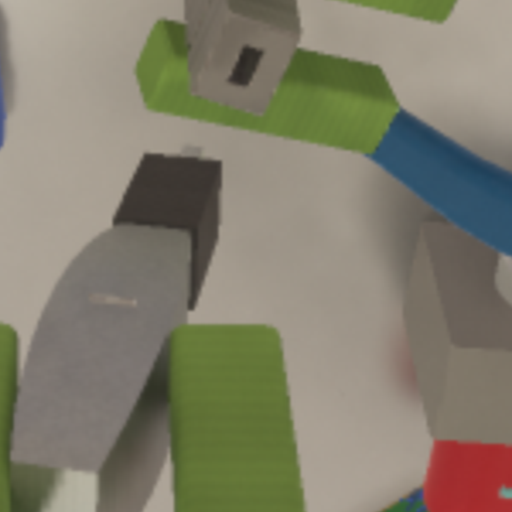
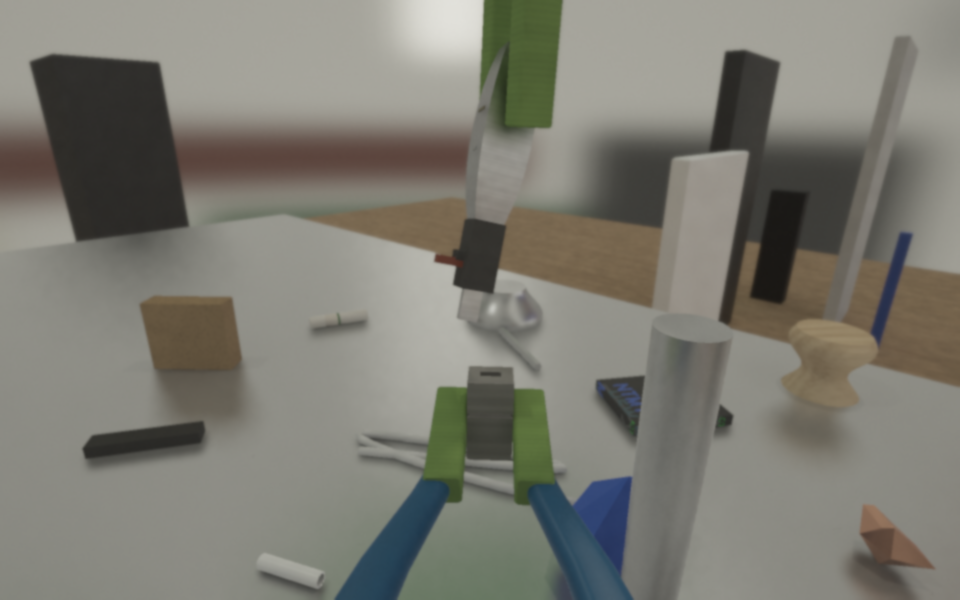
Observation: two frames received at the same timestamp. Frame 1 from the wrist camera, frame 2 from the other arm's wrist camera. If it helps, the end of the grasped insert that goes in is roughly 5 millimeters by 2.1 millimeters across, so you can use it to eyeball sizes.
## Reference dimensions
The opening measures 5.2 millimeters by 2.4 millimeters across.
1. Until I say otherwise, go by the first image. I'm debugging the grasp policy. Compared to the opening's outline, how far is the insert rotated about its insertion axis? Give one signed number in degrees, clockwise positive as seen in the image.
-20°
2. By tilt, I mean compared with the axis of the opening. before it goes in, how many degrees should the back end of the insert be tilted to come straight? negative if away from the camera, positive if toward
-16°
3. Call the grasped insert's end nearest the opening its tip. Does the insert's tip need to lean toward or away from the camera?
It needs to lean toward the camera.
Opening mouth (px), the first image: [245, 67]
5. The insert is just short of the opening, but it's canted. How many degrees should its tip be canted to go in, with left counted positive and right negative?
+9°
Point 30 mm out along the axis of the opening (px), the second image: [493, 259]
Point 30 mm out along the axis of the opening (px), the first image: [266, 235]
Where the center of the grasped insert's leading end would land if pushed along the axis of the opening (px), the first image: [188, 100]
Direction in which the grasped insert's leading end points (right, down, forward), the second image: [-0.19, 0.98, 0.07]
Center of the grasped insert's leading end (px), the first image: [193, 166]
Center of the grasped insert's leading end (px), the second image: [466, 320]
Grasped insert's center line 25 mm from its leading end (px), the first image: [153, 263]
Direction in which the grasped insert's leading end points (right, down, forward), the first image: [0.24, -0.25, 0.94]
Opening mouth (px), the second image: [490, 373]
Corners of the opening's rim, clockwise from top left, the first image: [244, 45], [264, 51], [247, 88], [227, 82]
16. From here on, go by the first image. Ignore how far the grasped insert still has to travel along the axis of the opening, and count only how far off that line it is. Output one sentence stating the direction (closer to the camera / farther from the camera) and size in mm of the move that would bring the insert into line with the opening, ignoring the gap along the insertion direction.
Move it 3.8 mm closer to the camera.
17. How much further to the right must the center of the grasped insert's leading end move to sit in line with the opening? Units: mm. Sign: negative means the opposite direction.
+6.8
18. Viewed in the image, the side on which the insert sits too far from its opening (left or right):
Left
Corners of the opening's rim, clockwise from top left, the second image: [480, 371], [501, 371], [501, 376], [480, 375]
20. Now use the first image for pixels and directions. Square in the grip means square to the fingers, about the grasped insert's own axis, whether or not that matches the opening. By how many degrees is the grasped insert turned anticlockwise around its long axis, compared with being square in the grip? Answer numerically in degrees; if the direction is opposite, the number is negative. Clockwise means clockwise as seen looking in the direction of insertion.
-2
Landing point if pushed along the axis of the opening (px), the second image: [466, 365]
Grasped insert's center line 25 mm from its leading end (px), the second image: [485, 222]
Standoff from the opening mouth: 12.7 mm
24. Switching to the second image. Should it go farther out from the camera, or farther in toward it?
Farther in toward the camera, 4.6 mm.
